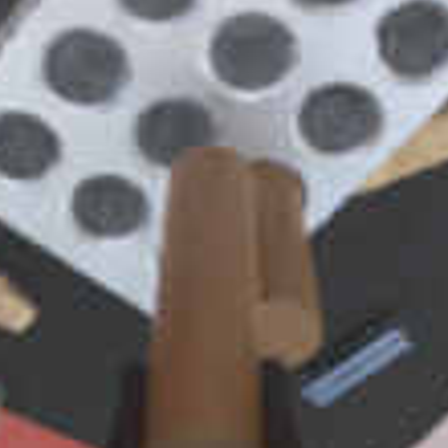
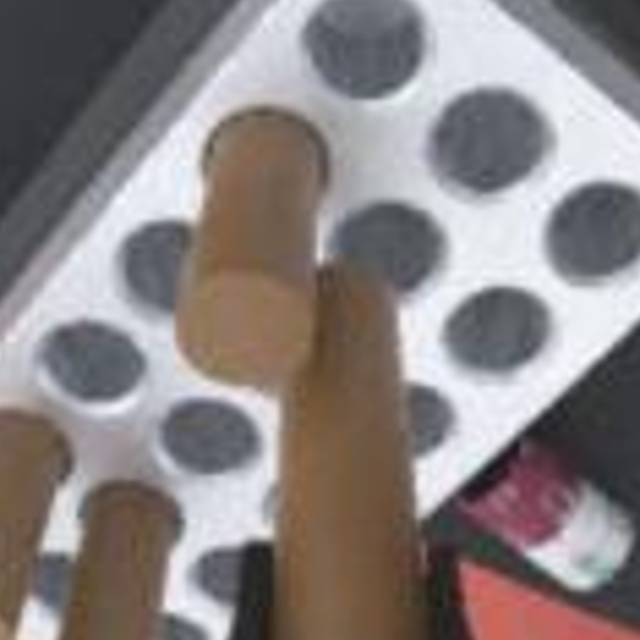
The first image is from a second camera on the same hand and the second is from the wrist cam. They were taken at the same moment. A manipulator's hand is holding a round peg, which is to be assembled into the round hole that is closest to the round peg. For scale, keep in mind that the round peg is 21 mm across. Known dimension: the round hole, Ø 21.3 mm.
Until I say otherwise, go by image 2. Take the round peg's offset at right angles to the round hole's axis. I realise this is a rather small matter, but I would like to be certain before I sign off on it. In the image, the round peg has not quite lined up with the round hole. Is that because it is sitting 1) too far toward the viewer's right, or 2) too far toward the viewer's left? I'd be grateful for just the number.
2
